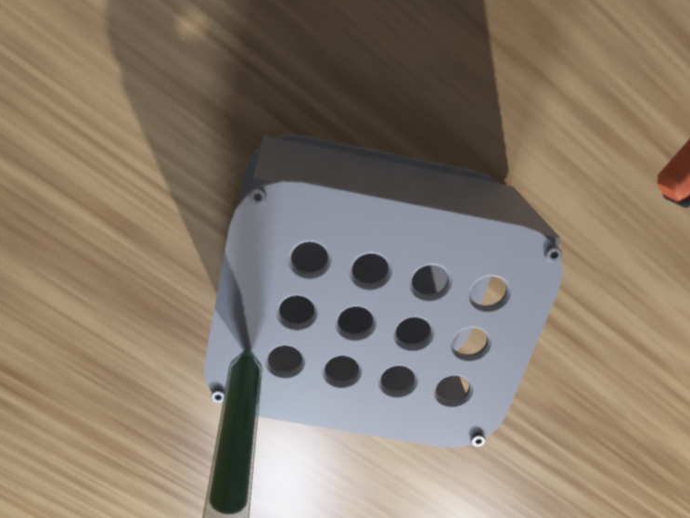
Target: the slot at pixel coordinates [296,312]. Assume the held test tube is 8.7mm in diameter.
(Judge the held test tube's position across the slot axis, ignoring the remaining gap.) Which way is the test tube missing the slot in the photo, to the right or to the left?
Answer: It's missing it to the left.
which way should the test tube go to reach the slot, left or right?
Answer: right
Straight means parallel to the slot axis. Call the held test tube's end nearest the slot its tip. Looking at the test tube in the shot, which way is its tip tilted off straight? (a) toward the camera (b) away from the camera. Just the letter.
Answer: b
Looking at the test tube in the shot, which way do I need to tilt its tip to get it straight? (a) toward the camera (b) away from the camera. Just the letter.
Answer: a
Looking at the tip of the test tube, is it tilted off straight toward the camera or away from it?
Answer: Away
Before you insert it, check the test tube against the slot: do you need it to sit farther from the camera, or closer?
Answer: Closer
